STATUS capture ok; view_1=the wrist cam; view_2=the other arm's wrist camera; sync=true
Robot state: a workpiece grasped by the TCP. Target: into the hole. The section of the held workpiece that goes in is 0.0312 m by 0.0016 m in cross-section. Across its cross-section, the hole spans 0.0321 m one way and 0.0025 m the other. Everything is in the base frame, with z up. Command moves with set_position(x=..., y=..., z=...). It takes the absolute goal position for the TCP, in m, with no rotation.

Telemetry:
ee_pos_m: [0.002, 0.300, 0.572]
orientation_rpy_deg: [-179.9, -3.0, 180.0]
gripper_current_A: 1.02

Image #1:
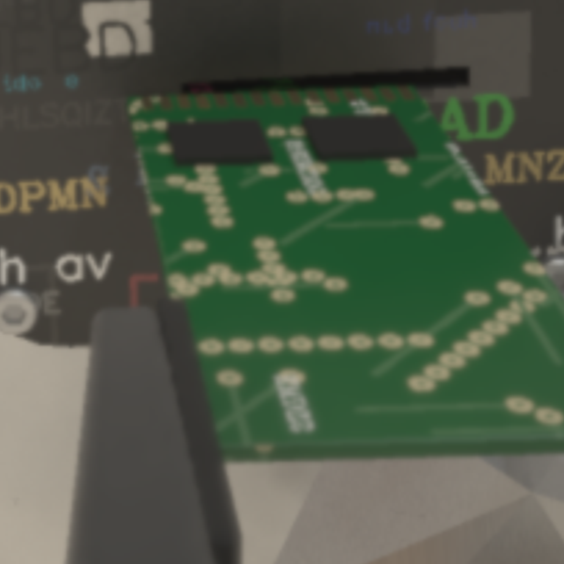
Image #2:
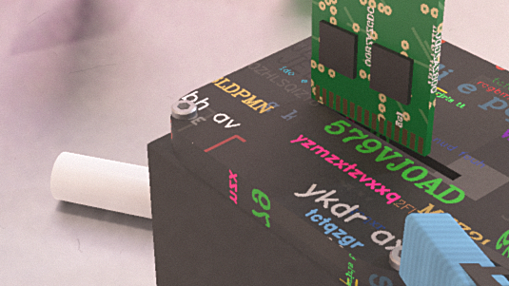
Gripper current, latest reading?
1.02 A

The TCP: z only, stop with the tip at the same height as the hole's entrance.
set_position(x=0.002, y=0.300, z=0.571)

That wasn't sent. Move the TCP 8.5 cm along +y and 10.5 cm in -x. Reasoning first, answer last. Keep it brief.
Now at [0.002, 0.300, 0.572]
Move by [-0.105, 0.085, 0.000]
x: 0.002 - 0.105 = -0.103
y: 0.300 + 0.085 = 0.385
z: 0.572 + 0.000 = 0.572
Answer: set_position(x=-0.103, y=0.385, z=0.572)
